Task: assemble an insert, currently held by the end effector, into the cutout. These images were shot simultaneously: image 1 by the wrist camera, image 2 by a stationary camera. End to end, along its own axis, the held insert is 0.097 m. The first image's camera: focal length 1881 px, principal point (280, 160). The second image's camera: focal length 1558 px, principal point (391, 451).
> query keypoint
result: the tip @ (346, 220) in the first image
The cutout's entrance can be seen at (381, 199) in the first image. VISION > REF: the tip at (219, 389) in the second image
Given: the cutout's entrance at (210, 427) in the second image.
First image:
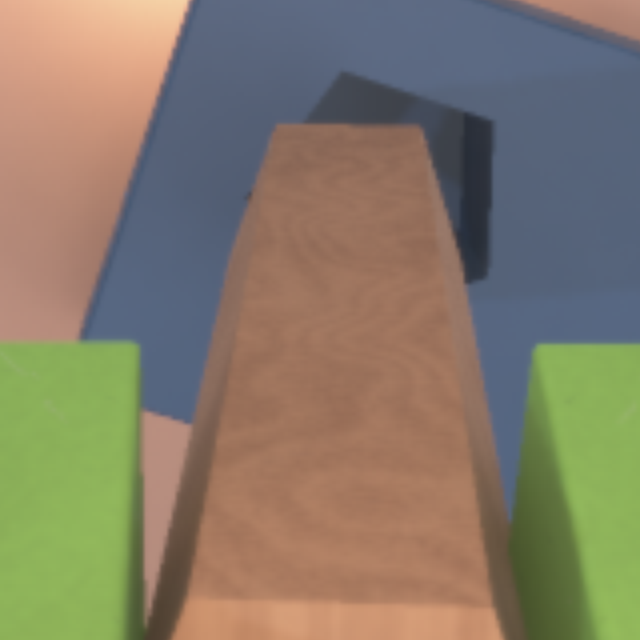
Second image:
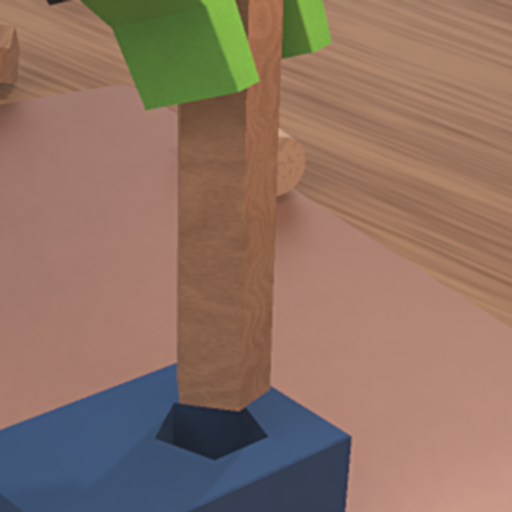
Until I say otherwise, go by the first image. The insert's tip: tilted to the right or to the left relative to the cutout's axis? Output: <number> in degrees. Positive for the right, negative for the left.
4.3
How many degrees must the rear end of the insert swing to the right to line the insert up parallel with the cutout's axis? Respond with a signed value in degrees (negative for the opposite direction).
4.3
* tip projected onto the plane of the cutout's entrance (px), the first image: (340, 203)
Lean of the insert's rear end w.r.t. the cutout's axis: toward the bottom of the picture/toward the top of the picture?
down
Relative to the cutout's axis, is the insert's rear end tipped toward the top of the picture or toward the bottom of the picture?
down
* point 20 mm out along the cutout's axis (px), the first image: (401, 244)
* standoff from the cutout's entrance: 8 mm
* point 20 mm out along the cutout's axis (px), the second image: (212, 352)
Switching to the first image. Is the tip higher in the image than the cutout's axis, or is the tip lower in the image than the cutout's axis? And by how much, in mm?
0 mm
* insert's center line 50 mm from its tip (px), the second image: (223, 180)
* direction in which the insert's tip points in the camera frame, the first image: [0.04, -0.24, 0.97]
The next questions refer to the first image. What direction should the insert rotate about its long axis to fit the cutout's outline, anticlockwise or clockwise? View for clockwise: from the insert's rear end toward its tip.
clockwise
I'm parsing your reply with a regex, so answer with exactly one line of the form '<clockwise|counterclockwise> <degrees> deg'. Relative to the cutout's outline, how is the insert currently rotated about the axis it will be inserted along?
counterclockwise 18.0 deg
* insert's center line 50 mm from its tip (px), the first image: (342, 412)
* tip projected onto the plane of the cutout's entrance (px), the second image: (218, 419)
